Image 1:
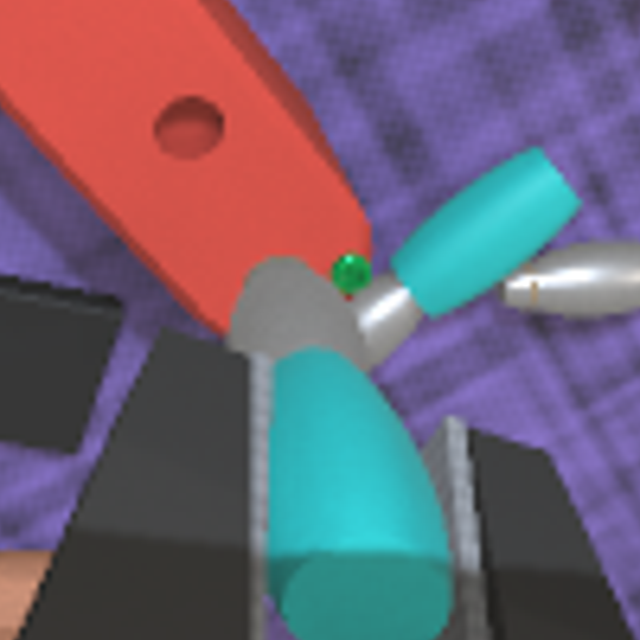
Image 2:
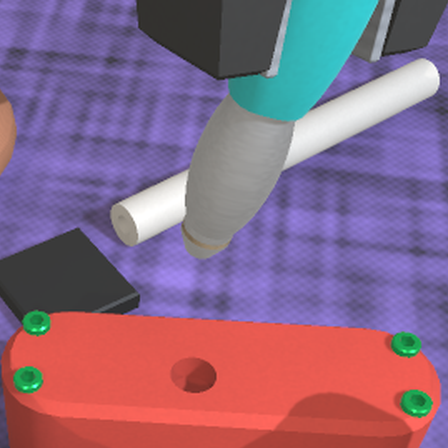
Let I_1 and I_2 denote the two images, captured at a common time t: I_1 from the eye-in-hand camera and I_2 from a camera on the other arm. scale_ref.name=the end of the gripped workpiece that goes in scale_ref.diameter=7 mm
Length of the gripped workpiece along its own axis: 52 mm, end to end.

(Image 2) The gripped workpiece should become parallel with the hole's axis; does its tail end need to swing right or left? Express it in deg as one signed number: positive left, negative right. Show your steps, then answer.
Leading end at (198, 248)
30 mm back along its center line: (280, 65)
If it were straight, that would be at (223, 52)
The difference has a component of 58.1 px right
At about 8.83 px/mm, that's 58.1 / 8.83 = 6.6 mm
Its tail end leans asin(6.6 / 30) = 13° that way, so its leading end points left
So: 13
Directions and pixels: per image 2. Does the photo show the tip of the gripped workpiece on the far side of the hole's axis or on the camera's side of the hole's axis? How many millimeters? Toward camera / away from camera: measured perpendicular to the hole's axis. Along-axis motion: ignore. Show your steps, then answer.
Image 2: leading end at (198, 248), hole at (193, 374)
Image 1: leading end at (278, 279), hole at (189, 128)
Let g be the gap along the axis, d the offset away from image 2's camera, and s the offset to the right in image 2
s ≈ -1.7 mm
In image 2 it looks 17.7 mm out along the axis: 0.64 g + 0.77 d + 0.01 s = 17.7
In image 1 it looks 3.5 mm across the axis (right is positive): -0.97 d - 0.26 s = 3.5
Solving: g = 31.5 mm, d = -3.2 mm
So: camera's side, 3.2 mm
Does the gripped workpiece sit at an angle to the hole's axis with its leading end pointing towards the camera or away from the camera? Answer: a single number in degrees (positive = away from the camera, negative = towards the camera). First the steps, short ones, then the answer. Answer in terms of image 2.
If it were straight, the gripped workpiece would be seen about 48° from end-on
It's seen about 48° from end-on
Its tail end leans 48 - 48 = 0°
So: 0
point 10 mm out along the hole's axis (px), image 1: (203, 172)
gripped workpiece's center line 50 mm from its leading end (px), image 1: (361, 586)
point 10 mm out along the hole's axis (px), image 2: (199, 334)
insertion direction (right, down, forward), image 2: [0.00, 0.62, 0.79]
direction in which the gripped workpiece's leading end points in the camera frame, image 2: [-0.21, 0.57, 0.80]
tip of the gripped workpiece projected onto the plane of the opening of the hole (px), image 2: (181, 387)
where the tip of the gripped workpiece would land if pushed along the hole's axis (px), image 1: (221, 125)
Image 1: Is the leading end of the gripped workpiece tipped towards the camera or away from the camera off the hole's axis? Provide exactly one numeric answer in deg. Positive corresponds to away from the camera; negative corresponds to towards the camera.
12
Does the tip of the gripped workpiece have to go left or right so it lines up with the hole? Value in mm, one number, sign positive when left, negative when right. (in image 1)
3.4
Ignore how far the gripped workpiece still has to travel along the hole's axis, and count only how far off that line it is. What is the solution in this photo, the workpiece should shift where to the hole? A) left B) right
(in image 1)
A
